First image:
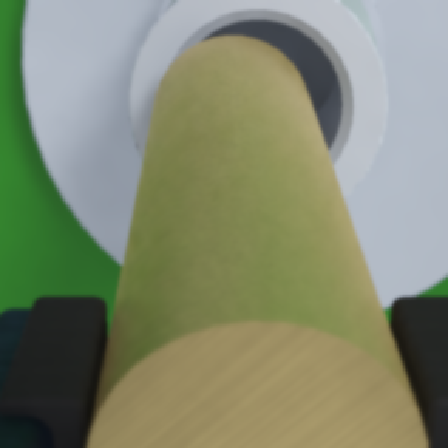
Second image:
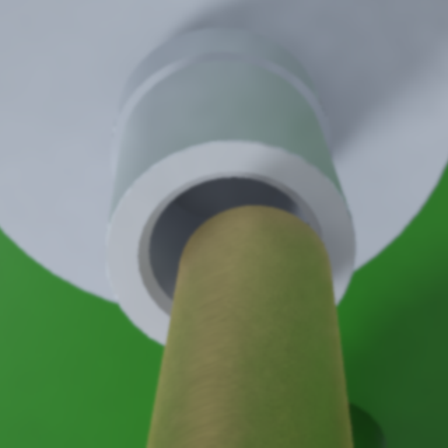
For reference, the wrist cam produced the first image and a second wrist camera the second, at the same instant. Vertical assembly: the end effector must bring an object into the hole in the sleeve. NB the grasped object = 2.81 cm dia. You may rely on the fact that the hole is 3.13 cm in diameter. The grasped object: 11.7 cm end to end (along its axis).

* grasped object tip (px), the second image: [255, 274]
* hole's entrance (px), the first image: [256, 110]
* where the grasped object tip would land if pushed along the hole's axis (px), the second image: [253, 260]
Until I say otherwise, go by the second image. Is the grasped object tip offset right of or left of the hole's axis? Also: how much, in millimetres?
4 mm right
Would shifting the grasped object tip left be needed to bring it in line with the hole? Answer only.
yes
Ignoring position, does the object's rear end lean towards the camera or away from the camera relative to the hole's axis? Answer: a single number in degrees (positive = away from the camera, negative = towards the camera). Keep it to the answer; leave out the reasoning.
-2
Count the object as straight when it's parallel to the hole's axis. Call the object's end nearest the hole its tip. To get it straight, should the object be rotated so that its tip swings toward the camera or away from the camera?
Toward the camera
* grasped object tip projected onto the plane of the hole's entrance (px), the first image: [233, 109]
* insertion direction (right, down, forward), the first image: [0.09, -0.45, 0.89]
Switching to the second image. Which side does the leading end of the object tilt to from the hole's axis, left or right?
right
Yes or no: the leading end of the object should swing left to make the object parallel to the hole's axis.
yes
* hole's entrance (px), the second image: [231, 256]
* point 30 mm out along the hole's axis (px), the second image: [240, 351]
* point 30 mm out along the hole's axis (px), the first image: [246, 155]
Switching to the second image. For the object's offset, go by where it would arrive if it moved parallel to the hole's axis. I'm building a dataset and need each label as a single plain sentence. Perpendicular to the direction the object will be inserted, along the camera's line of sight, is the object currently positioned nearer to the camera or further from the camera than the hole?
It is positioned further from the camera.
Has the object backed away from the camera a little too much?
Yes
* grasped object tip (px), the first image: [231, 116]
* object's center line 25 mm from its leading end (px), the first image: [234, 156]
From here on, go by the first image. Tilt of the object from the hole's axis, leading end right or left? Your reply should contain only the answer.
left
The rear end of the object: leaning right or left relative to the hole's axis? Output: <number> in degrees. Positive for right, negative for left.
5
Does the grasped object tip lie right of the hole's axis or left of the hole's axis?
left
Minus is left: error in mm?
-4 mm
